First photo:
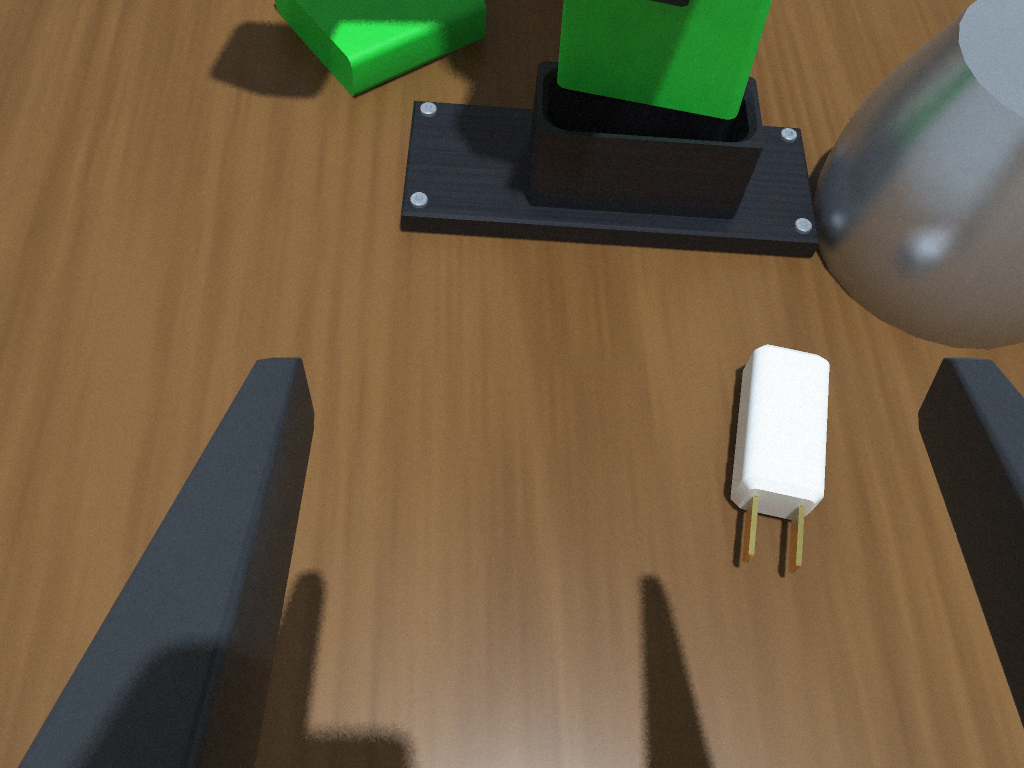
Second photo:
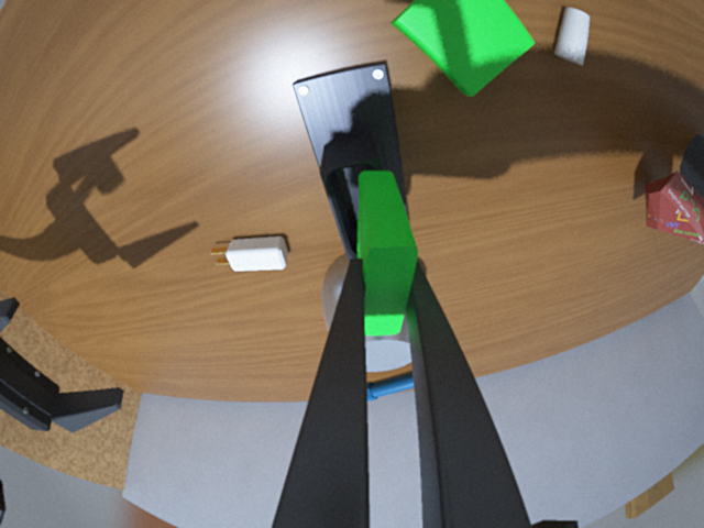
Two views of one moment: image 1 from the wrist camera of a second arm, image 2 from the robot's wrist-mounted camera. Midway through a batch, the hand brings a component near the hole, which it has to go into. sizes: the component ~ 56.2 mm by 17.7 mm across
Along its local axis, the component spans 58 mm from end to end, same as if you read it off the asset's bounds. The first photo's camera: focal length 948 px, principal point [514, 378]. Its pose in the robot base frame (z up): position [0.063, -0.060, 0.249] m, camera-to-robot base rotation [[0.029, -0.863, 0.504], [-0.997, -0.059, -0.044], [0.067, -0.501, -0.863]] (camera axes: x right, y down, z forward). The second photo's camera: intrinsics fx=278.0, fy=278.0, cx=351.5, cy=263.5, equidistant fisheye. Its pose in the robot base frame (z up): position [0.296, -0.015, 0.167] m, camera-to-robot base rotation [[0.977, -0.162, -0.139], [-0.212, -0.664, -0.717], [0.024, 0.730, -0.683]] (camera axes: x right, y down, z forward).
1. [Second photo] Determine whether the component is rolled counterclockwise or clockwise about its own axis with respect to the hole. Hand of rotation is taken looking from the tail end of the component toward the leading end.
Clockwise

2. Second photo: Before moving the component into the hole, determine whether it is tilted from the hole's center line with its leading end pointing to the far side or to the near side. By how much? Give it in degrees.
Far side, 2°

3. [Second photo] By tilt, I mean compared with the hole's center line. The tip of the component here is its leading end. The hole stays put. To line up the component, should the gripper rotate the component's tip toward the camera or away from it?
Rotate the tip 2° toward the camera.

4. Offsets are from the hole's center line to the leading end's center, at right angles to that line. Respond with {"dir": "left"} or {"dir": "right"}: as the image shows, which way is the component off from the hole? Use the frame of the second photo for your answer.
{"dir": "right"}

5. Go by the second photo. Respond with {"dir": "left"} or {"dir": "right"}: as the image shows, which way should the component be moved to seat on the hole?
{"dir": "left"}

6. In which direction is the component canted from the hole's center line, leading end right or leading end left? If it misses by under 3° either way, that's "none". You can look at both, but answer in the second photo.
none
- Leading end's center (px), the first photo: [649, 84]
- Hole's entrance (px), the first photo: [649, 103]
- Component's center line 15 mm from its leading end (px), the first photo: [657, 44]
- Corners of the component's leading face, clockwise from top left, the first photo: [566, 49], [743, 82], [736, 121], [554, 86]
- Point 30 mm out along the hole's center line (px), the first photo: [669, 23]
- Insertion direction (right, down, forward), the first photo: [-0.07, 0.50, 0.86]
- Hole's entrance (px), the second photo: [362, 217]
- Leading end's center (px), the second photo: [374, 216]
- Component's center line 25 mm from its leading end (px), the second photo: [378, 246]
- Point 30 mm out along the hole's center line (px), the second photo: [365, 255]
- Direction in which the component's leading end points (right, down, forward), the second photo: [-0.03, -0.70, 0.71]
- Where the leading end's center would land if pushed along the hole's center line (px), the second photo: [373, 215]
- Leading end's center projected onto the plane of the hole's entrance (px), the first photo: [648, 88]
